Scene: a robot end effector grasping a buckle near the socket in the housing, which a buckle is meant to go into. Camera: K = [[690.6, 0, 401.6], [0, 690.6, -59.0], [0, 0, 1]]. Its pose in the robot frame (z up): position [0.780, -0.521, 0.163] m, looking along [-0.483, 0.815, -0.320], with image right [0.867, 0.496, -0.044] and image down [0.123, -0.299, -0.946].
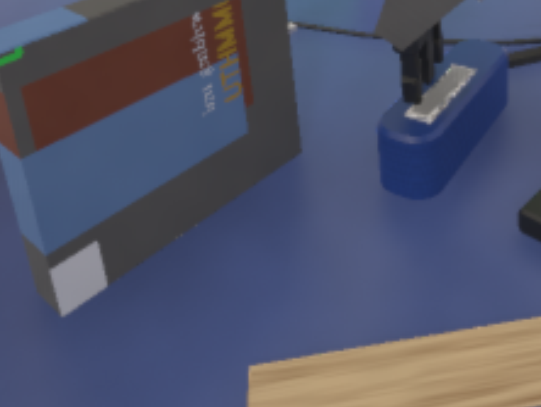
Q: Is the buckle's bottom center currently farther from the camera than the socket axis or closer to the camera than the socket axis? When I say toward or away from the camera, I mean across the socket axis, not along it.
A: Farther
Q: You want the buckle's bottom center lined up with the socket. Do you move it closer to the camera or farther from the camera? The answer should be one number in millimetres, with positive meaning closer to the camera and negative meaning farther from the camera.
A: 4.2
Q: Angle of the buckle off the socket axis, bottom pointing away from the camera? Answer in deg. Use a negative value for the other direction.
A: 3
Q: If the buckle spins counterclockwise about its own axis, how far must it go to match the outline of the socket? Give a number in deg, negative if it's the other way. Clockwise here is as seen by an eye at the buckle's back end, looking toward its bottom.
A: -11
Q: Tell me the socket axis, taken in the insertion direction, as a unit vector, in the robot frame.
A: [0.00, 0.00, -1.00]
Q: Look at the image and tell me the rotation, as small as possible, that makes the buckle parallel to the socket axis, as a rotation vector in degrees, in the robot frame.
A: [-3, 0, 0]
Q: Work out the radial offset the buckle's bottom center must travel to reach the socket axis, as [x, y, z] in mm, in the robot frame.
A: [7.9, -0.5, 0.0]
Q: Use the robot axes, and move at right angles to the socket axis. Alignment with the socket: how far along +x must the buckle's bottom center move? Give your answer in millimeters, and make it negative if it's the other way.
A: 7.9
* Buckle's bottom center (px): (424, 79)
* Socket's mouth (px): (442, 89)
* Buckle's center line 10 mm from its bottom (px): (422, 56)
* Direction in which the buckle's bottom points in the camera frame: [0.07, 0.93, 0.37]
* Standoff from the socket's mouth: 2.0 mm
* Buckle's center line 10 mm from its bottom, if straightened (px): (423, 56)
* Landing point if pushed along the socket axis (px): (424, 84)
